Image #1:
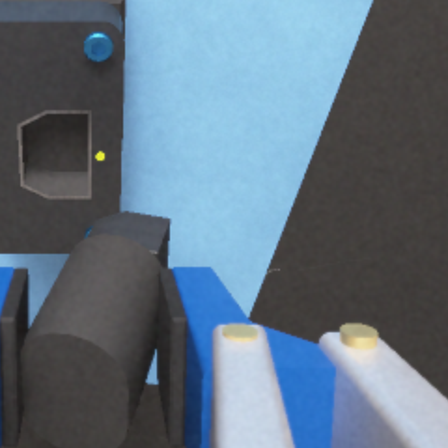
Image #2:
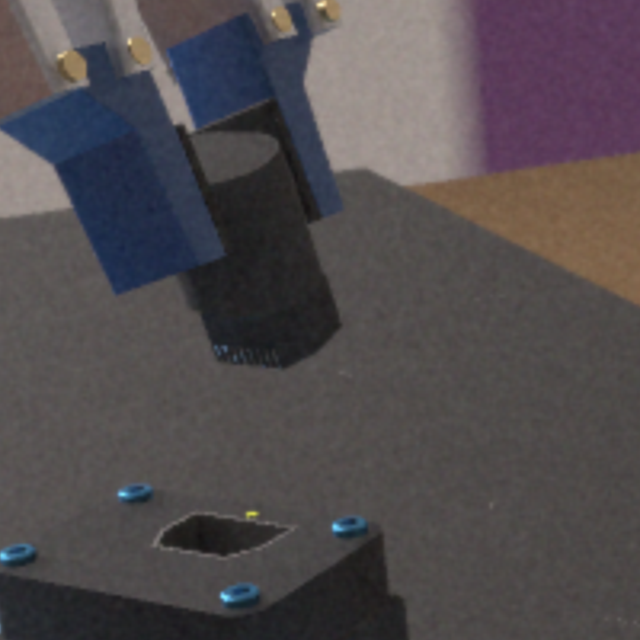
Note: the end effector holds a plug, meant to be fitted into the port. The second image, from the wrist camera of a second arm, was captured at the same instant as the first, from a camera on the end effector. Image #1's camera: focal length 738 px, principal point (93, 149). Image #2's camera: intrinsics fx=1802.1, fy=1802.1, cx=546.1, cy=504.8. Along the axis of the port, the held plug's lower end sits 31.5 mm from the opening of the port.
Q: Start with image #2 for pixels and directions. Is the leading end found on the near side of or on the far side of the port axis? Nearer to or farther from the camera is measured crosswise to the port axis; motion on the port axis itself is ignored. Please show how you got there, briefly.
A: Image #2: leading end at (273, 344), port at (217, 535)
Image #1: leading end at (131, 256), port at (55, 156)
Let g be the gap along the axis, d the offset away from image #2's camera, and s the offset to the right in image #2
s ≈ 14.3 mm
In image #2 it looks 32.6 mm out along the axis: 0.93 g + 0.36 d - 0.01 s = 32.6
In image #1 it looks 18.4 mm out along the axis: 0.49 g - 0.62 d + 0.61 s = 18.4
Solving: g = 31.6 mm, d = 9.4 mm
Answer: Far side
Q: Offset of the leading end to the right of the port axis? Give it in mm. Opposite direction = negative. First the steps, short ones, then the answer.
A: Leading end at (273, 344), port at (217, 535)
Gap along the axis ≈ 31.5 mm
Pushed straight in, it lands at (293, 507)
Its miss has a component of 79.3 px right
Scale that way ≈ 5.53 px/mm
Offset = 79.3 / 5.53 = 14.3 mm
Answer: +14.3
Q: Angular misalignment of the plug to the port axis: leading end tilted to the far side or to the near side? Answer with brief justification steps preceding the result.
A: If it were straight, the plug would be seen about 74° from end-on
It's seen about 62° from end-on
Its tail end leans 74 - 62 = 12° to the near side, so its leading end points to the far side
Answer: Far side
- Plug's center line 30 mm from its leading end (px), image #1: (86, 363)
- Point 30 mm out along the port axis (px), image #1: (48, 231)
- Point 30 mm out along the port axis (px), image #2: (194, 376)
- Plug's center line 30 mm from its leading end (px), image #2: (222, 196)
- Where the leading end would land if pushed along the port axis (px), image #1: (125, 174)
